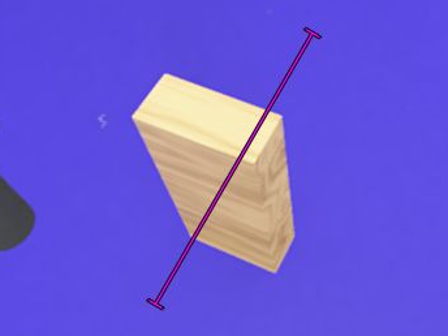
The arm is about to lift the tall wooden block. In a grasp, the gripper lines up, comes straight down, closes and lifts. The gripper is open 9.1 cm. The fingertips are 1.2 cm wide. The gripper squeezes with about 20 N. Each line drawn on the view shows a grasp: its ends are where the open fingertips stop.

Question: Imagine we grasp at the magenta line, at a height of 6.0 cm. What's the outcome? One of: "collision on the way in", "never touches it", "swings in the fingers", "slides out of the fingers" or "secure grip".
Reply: secure grip
